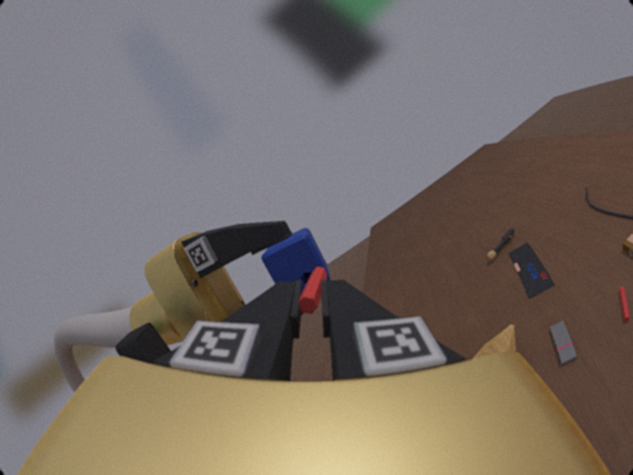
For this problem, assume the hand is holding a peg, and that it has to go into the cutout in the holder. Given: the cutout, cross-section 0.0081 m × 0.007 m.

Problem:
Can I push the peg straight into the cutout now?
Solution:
Not yet. Tilt the peg's tail end 8° right, pivoting on its tip. Twist it 3° counterclockwise, as seen from its tail end. Move the peg 6 mm left and 3 mm farther from the camera. Then push it straight in.
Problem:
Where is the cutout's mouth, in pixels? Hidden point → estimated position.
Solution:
[308, 278]
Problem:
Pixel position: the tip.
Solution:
[319, 273]
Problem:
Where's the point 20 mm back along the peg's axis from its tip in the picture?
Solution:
[314, 286]
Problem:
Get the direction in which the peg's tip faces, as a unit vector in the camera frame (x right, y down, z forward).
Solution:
[0.12, -0.14, 0.98]
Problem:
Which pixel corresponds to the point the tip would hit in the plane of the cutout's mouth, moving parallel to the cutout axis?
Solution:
[319, 272]
